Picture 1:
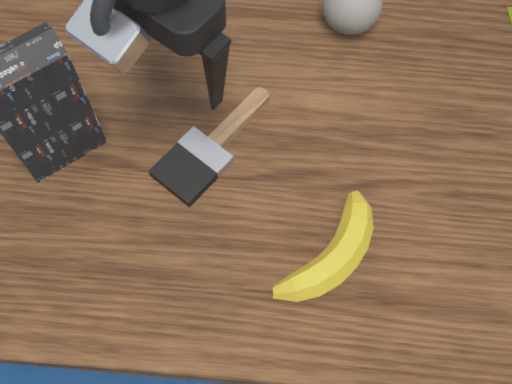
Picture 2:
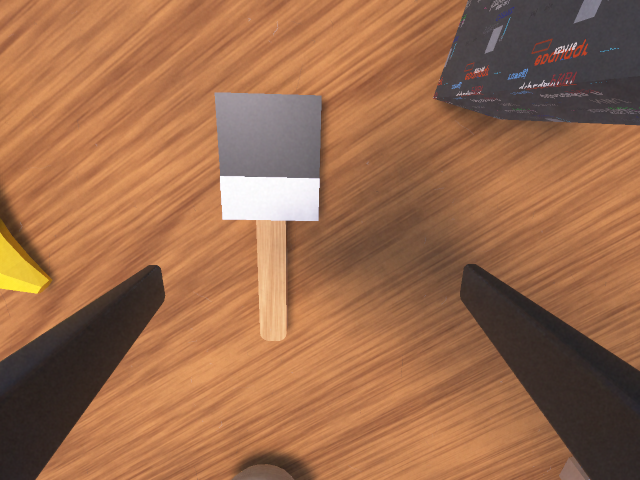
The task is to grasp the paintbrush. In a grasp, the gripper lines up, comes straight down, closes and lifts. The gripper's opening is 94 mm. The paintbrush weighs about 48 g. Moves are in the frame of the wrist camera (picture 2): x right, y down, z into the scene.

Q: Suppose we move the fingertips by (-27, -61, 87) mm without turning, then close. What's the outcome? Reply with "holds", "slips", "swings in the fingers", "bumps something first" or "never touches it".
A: never touches it
